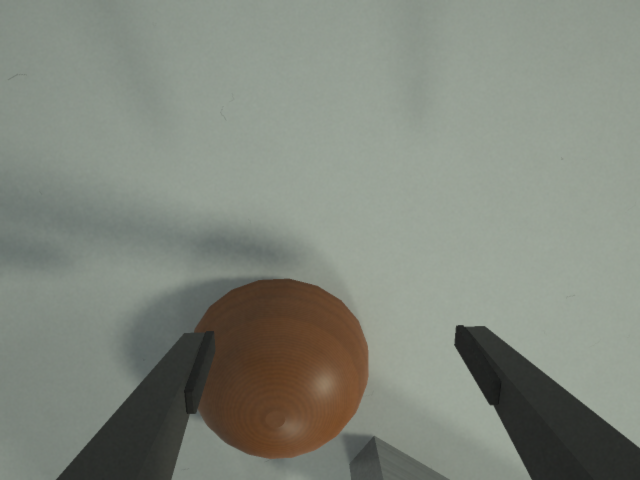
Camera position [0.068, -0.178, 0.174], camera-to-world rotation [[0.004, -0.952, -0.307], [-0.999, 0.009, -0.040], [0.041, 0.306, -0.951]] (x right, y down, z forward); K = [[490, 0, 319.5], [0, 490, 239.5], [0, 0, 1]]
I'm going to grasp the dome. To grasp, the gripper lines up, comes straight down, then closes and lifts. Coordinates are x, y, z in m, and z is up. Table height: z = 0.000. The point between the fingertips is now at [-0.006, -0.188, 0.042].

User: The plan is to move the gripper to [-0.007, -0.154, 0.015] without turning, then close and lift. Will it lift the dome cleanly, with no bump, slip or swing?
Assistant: No

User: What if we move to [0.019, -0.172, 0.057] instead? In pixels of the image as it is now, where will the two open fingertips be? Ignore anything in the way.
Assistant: [137, 283] and [421, 278]

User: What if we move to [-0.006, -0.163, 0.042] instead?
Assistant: [129, 342] and [372, 336]

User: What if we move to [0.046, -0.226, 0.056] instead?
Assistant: [347, 177] and [638, 174]
